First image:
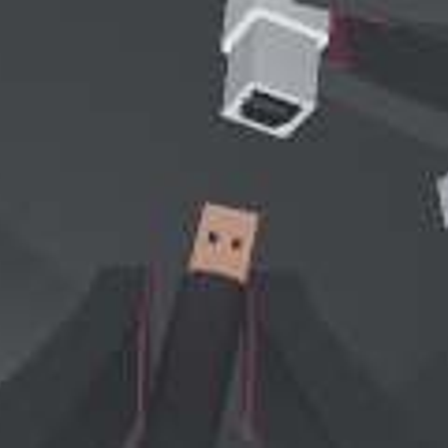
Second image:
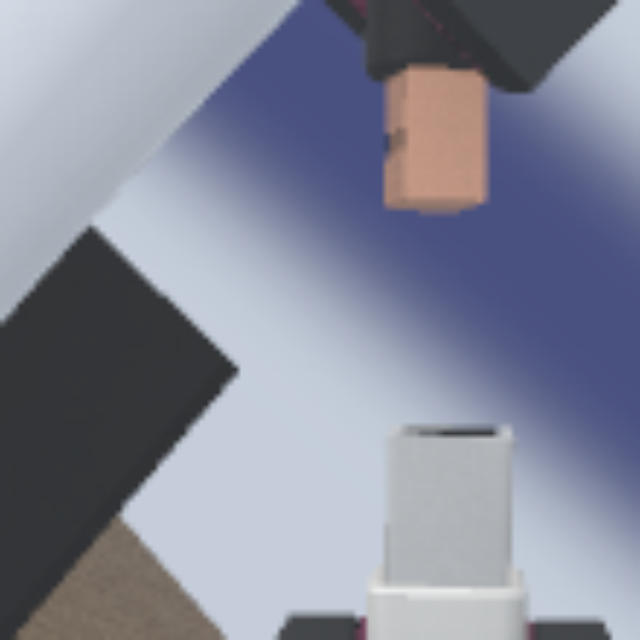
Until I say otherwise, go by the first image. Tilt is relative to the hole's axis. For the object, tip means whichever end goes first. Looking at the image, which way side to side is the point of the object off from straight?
Right
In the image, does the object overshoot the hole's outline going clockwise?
No.
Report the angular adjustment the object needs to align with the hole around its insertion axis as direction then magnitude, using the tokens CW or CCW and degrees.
CW 21
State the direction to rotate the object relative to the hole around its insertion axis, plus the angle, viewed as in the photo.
clockwise, 21°
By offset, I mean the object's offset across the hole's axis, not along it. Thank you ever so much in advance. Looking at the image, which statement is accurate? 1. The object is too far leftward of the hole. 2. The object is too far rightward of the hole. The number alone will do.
1
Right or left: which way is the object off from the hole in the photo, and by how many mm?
Left, 4.1 mm
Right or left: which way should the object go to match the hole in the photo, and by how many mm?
Right, 4.1 mm
